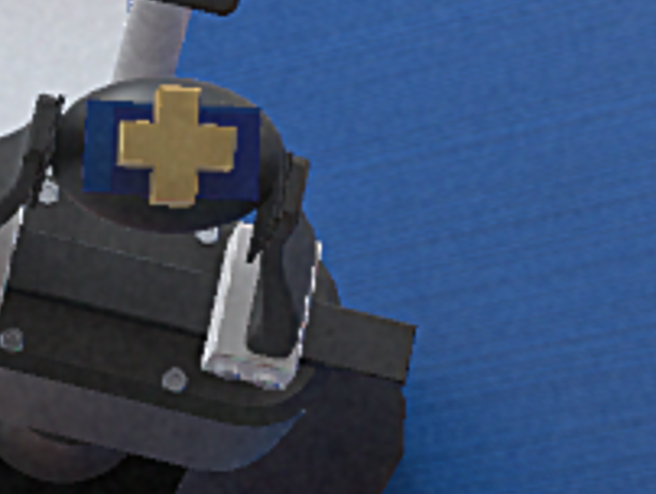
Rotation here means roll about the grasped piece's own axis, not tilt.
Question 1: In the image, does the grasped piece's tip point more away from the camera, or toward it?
Toward
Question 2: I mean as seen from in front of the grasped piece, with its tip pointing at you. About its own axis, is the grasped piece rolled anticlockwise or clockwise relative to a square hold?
Anticlockwise
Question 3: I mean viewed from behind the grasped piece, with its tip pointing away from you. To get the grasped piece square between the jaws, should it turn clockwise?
No
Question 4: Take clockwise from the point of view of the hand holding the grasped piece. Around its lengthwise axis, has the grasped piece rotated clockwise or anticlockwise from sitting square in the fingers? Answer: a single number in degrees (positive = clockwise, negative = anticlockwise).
11.0
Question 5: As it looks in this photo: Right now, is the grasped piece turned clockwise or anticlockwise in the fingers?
Anticlockwise
